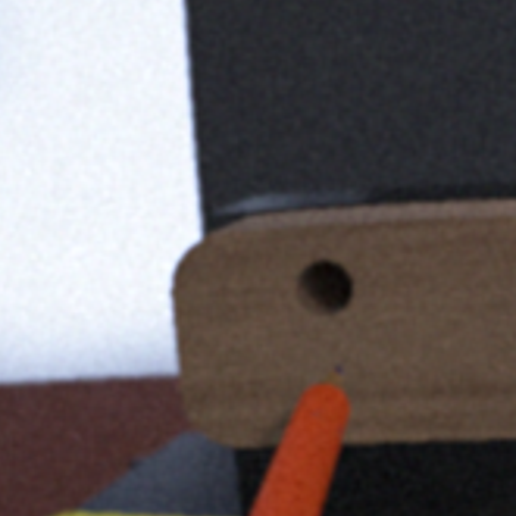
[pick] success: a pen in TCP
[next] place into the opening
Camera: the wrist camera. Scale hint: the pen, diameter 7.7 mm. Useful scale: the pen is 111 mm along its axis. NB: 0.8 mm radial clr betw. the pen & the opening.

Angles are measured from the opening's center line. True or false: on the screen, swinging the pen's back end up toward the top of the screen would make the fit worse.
False
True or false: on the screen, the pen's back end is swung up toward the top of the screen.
False
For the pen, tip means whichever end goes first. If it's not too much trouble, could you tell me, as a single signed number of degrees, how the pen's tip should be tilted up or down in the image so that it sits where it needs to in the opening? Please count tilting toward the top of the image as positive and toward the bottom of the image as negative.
-6°
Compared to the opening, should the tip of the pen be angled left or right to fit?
Right.
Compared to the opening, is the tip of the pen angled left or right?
Left.
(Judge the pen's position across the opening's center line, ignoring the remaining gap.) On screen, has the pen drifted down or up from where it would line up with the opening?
Down
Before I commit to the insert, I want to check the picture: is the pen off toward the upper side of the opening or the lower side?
It's off toward the lower side in the picture.
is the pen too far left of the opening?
no
